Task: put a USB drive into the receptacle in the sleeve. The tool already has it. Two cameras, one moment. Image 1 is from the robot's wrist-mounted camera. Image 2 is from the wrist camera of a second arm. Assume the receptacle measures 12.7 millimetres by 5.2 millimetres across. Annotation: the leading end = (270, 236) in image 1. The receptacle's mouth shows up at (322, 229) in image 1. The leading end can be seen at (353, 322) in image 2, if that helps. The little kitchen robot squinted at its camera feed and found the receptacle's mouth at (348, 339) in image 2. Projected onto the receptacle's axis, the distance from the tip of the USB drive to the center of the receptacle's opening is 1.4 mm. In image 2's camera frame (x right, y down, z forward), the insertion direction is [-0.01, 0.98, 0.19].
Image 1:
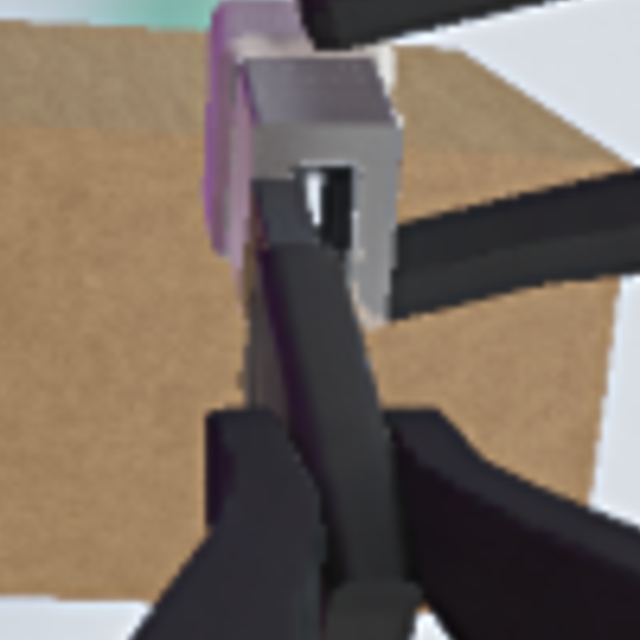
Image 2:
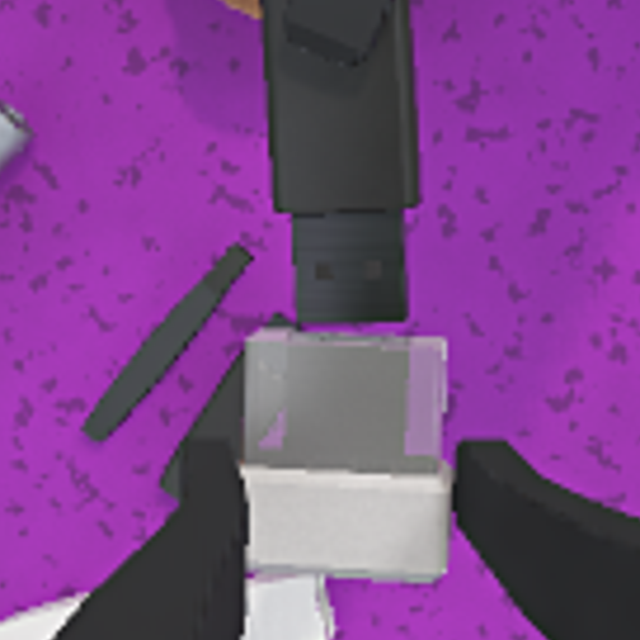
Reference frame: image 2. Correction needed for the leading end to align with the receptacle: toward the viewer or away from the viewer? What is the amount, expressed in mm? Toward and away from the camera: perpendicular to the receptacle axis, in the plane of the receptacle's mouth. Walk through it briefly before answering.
Image 2: leading end at (353, 322), receptacle at (348, 339)
Image 1: leading end at (270, 236), receptacle at (322, 229)
Let g be the gap along the axis, d the offset away from image 2's camera, and s the offset to the right in image 2
s ≈ 0.4 mm
In image 2 it looks 1.8 mm out along the axis: 1.0 g + 0.1 d = 1.8
In image 1 it looks -4.4 mm across the axis (right is positive): -0.98 d + 0.22 s = -4.4
Solving: g = 1.3 mm, d = 4.6 mm
Answer: Toward, 4.6 mm
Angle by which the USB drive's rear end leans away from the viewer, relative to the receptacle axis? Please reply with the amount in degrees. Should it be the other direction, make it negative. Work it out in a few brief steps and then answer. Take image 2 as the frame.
If it were straight, the USB drive would be seen about 85° from end-on
It's seen about 84° from end-on
Its rear end leans 85 - 84 = 1° toward the viewer, so its leading end points away from the viewer
Answer: -1
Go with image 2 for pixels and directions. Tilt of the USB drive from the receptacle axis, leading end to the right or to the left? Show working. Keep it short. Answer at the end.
Leading end at (353, 322)
20 mm back along its center line: (343, 135)
If it were straight, that would be at (358, 135)
The difference has a component of 14.8 px to the left
At about 9.33 px/mm, that's 14.8 / 9.33 = 1.6 mm
Its rear end leans asin(1.6 / 20) = 5° that way, so its leading end points to the right
Answer: Right
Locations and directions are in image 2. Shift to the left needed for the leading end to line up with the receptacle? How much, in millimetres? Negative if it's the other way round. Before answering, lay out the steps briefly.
Leading end at (353, 322), receptacle at (348, 339)
Gap along the axis ≈ 1.4 mm
Pushed straight in, it lands at (352, 335)
Its miss has a component of 4.1 px to the right
Scale that way ≈ 9.34 px/mm
Offset = 4.1 / 9.34 = 0.4 mm
Answer: +0.4
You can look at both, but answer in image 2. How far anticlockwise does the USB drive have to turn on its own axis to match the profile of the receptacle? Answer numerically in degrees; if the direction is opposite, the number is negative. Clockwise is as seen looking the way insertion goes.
+2
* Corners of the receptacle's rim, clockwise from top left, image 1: (296, 164), (357, 164), (346, 291), (287, 292)
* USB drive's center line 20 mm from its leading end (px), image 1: (303, 379)
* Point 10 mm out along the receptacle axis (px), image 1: (338, 289)
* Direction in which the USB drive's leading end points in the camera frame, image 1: [-0.03, -0.66, 0.75]
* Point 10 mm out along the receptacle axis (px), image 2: (351, 243)
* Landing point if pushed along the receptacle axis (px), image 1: (268, 228)
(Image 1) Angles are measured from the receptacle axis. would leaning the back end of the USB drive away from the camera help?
no
